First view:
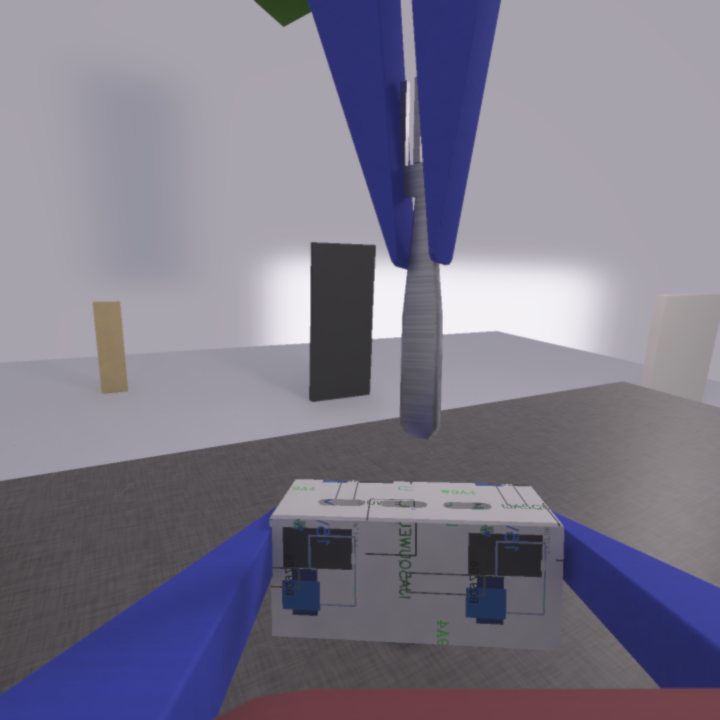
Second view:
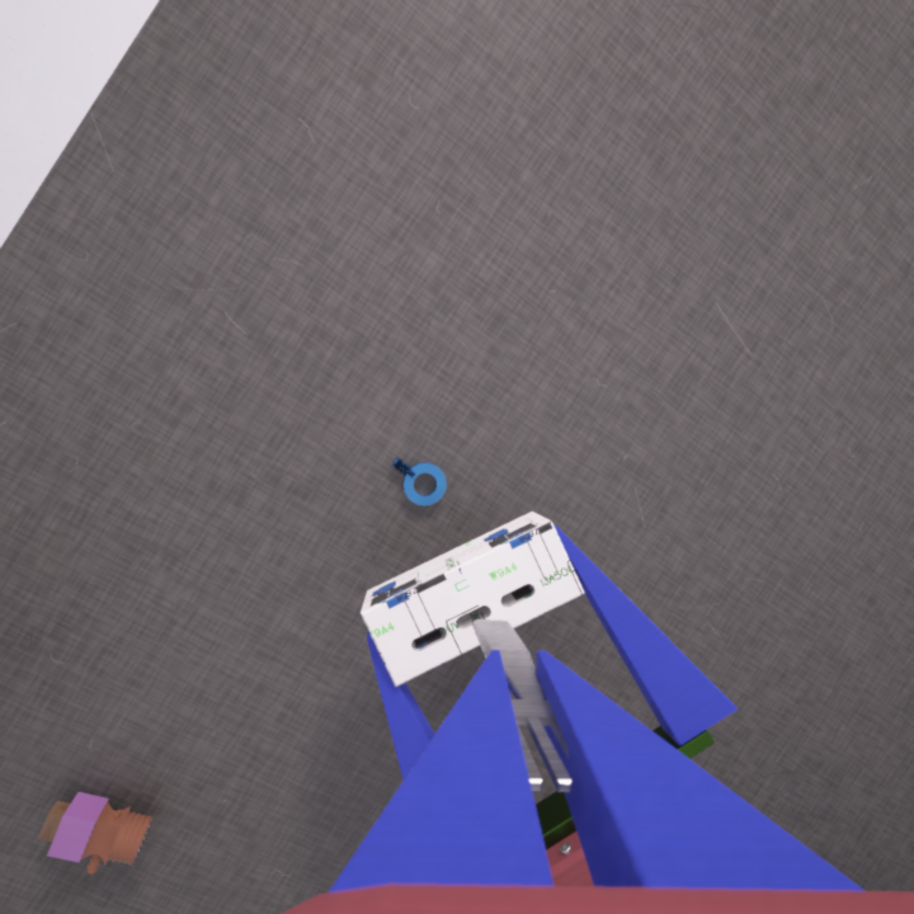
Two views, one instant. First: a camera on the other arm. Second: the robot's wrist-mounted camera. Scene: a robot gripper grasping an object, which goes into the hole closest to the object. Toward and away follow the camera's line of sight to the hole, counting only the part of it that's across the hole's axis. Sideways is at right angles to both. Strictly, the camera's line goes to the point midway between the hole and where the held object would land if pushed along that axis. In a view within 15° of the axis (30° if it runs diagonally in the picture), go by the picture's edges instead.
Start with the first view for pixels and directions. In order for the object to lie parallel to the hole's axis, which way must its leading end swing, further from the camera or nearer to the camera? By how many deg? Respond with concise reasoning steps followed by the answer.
If it were straight, the object would be seen about 76° from end-on
It's seen about 79° from end-on
Its rear end leans 79 - 76 = 3° further from the camera, so its leading end points nearer to the camera
Final answer: 3° further

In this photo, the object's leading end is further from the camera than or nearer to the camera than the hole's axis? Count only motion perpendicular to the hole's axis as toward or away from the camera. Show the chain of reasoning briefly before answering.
The first view: leading end at (419, 437), hole at (403, 504)
The second view: leading end at (490, 623), hole at (473, 617)
Let g be the gap along the axis, d the offset away from the first view's camera, and s the offset to the right in the first view
s ≈ 5.1 mm
In the first view it looks 21.0 mm out along the axis: 0.93 g + 0.37 d - 0.01 s = 21.0
In the second view it looks 4.3 mm out along the axis: 0.3 g - 0.95 d - 0.04 s = 4.3
Solving: g = 21.8 mm, d = 2.1 mm
Final answer: further

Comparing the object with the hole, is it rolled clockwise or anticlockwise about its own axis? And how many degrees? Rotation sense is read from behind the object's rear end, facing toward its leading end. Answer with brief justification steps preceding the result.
Across its leading end, its midline runs from (407, 435) to (431, 439)
Matched to the hole, that would run from (406, 436) to (432, 437)
So it's rolled about 29° clockwise
Final answer: 29° clockwise

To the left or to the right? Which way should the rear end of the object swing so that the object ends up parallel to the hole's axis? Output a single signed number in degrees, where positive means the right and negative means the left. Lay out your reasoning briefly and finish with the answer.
Leading end at (419, 437)
50 mm back along its center line: (422, 284)
If it were straight, that would be at (419, 283)
The difference has a component of 2.9 px to the right
At about 3.14 px/mm, that's 2.9 / 3.14 = 0.9 mm
Its rear end leans asin(0.9 / 50) = 1° that way, so its leading end points to the left
Final answer: -1
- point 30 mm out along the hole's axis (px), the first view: (403, 413)
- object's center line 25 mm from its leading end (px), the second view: (500, 641)
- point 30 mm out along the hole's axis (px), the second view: (482, 641)
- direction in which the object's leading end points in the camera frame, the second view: [-0.08, 0.04, 1.00]
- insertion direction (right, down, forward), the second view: [-0.08, -0.01, 1.00]
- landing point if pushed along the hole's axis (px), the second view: (483, 607)
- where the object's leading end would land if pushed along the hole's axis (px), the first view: (419, 502)
